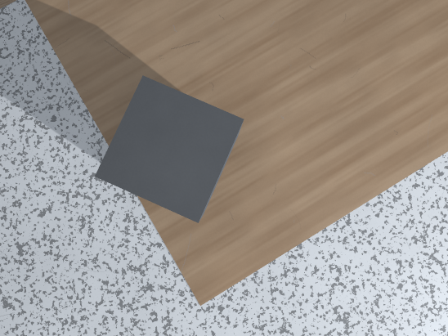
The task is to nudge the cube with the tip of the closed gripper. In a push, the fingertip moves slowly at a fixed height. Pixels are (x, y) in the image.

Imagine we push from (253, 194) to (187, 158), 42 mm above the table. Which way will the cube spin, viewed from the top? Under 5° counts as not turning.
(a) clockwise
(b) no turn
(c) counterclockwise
b
